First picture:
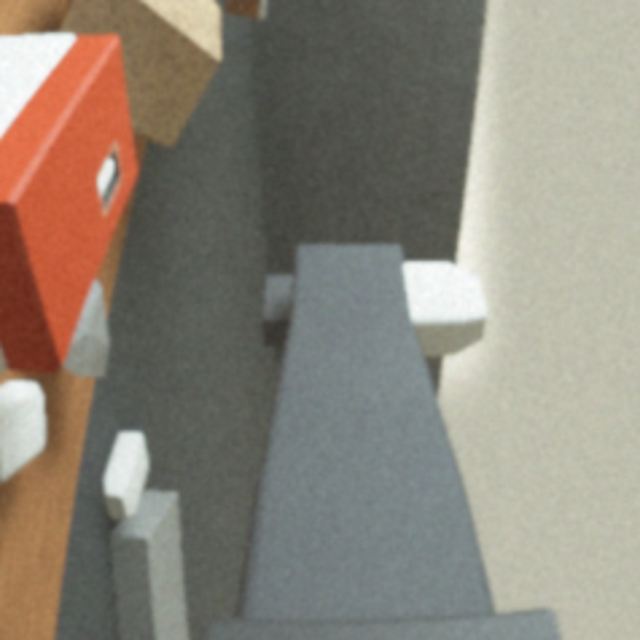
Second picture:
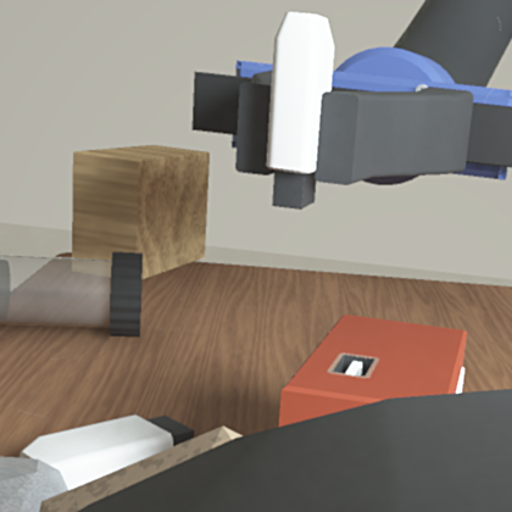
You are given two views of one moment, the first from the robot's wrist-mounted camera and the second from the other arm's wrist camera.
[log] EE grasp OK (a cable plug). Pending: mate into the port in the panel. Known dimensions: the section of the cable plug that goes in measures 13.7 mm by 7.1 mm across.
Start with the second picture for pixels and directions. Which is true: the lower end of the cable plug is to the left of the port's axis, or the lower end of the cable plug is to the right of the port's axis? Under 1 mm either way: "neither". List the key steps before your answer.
Tip at (293, 204), port at (354, 365)
Gap along the axis ≈ 32.5 mm
Pushed straight in, it lands at (284, 334)
Its miss has a component of 71.9 px to the left
Scale that way ≈ 4.2 px/mm
Offset = 71.9 / 4.2 = 17.1 mm
Answer: Left
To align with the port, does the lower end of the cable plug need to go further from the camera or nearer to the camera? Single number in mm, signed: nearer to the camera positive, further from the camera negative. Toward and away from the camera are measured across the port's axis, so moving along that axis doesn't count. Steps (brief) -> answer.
The second picture: tip at (293, 204), port at (354, 365)
The first picture: tip at (264, 310), port at (110, 177)
Let g be the gap along the axis, d the offset away from the second picture's camera, and s the offset to the right in the second picture
s ≈ -17.1 mm
In the second picture it looks 37.0 mm out along the axis: 0.95 g + 0.3 d + 0.01 s = 37.0
In the first picture it looks 26.5 mm across the axis (down is positive): 0.67 d - 0.74 s = 26.5
Solving: g = 32.6 mm, d = 20.7 mm
Answer: 20.7
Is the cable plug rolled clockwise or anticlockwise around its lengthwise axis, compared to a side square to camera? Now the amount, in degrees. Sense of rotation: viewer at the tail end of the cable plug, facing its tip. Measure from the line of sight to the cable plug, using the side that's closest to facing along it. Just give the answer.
Clockwise, 13 degrees
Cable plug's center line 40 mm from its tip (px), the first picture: (464, 308)
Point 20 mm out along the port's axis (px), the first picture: (204, 177)
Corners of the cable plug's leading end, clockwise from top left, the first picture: (265, 274), (267, 301), (263, 346), (261, 319)
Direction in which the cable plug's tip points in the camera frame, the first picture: [-1.00, 0.00, -0.04]
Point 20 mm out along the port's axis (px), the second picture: (362, 280)
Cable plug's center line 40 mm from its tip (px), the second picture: (306, 29)
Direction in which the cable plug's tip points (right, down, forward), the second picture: [-0.10, 0.96, 0.27]
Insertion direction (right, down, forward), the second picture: [-0.10, 0.96, 0.26]
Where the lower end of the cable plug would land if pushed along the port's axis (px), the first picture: (107, 307)
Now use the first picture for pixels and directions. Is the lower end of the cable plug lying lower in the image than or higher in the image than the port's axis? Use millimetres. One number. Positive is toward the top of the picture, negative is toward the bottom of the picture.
-26.7
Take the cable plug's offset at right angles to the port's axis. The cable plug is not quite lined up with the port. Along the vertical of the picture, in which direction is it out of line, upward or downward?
Downward
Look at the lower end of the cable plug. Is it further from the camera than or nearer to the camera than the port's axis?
Nearer
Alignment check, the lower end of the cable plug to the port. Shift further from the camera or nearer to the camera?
Further
